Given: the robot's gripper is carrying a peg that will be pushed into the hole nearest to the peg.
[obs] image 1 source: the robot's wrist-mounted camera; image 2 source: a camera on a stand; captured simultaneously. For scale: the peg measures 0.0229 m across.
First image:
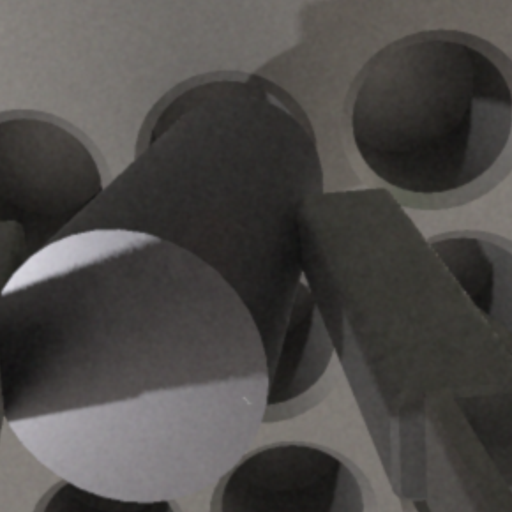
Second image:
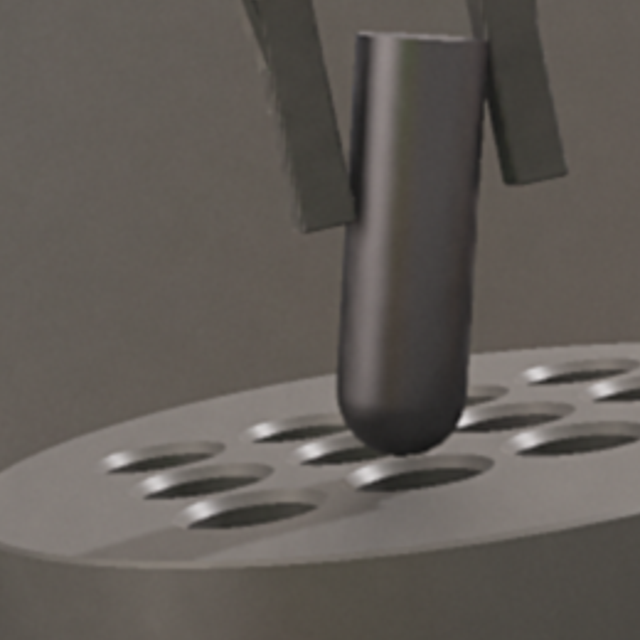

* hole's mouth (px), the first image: [225, 159]
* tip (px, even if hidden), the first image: [248, 162]
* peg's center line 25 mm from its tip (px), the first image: [220, 208]
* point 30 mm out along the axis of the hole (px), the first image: [235, 232]
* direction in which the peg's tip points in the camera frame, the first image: [0.26, -0.19, 0.95]
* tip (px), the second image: [397, 454]
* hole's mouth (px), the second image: [417, 472]
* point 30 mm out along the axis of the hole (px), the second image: [392, 302]
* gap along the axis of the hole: 4 mm
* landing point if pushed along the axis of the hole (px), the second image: [401, 476]
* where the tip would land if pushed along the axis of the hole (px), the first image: [246, 154]
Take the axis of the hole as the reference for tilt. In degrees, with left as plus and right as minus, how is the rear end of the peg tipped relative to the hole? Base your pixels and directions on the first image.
+10°
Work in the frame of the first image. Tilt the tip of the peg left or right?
Left
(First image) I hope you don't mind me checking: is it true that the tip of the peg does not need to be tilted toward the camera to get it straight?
No
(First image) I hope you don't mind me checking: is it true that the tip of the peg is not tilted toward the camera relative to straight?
Yes
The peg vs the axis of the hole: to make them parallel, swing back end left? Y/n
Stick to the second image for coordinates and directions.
yes
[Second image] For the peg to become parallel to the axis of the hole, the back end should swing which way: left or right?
left
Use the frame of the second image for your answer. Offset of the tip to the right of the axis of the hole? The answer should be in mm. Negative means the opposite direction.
-3
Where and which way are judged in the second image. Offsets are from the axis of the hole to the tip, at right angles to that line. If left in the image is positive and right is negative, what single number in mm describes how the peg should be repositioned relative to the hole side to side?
-3 mm
